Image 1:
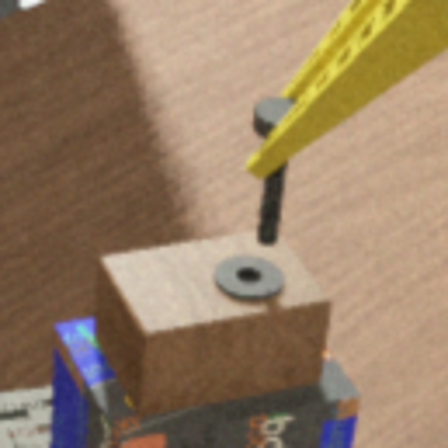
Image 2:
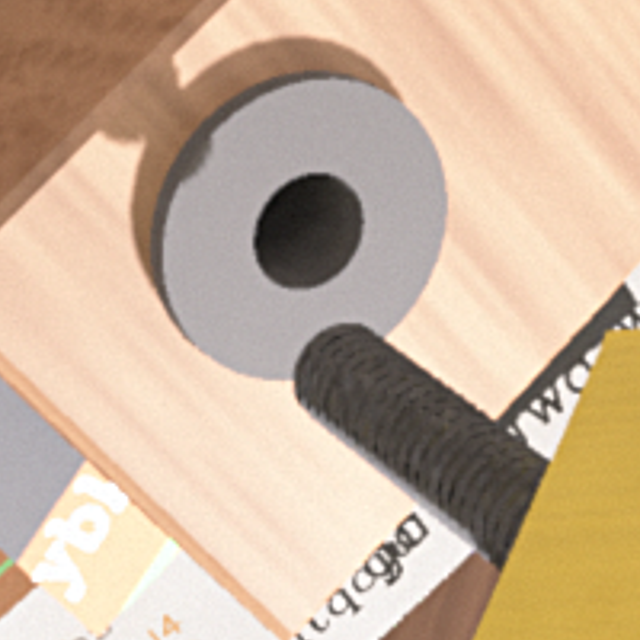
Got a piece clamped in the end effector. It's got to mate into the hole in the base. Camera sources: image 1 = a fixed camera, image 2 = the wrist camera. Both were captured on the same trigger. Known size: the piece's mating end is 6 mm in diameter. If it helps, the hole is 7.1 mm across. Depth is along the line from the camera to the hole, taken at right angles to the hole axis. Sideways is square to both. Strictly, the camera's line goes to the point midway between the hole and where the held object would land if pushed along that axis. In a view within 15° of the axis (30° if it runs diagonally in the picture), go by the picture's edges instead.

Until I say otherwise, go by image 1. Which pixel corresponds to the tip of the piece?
[266, 240]
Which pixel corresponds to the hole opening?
[249, 275]
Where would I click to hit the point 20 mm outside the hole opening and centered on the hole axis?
[256, 212]
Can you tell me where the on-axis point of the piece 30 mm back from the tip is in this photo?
[278, 143]
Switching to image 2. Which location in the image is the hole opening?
[309, 231]
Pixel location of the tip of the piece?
[337, 370]
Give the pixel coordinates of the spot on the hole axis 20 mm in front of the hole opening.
[481, 349]
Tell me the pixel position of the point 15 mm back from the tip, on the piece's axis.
[471, 473]
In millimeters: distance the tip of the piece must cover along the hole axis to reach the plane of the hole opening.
8 mm
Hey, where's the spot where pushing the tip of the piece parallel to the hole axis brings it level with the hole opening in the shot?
[269, 319]
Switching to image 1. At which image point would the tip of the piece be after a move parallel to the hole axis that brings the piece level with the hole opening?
[263, 267]
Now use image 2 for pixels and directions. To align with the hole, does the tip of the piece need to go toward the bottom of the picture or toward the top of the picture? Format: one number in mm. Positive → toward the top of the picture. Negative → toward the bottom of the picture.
5
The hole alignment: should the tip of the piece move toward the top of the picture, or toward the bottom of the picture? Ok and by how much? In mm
up, 5 mm
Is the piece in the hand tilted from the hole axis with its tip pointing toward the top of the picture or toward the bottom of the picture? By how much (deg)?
up, 0.4 deg
